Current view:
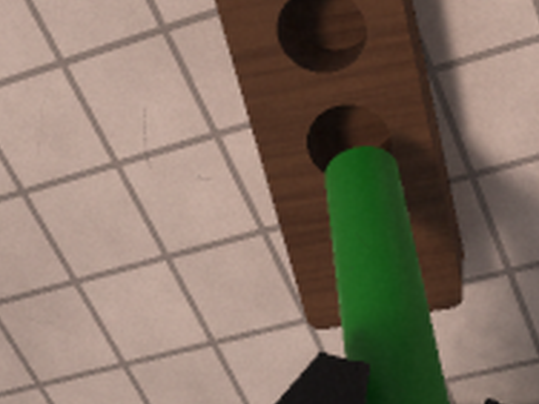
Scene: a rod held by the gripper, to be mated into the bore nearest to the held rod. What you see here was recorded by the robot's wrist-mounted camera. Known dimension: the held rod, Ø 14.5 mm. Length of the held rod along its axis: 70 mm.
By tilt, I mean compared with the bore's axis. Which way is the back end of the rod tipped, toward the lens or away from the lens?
Away from the lens
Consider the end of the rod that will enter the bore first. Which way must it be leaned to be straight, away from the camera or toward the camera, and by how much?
Away from the camera, 14°
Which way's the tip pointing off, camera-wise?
Toward the camera.
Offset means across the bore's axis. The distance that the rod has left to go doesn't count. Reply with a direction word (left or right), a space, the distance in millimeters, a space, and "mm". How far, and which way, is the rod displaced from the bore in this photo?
right 3.6 mm
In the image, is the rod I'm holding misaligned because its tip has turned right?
No
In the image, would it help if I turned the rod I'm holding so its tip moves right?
Yes
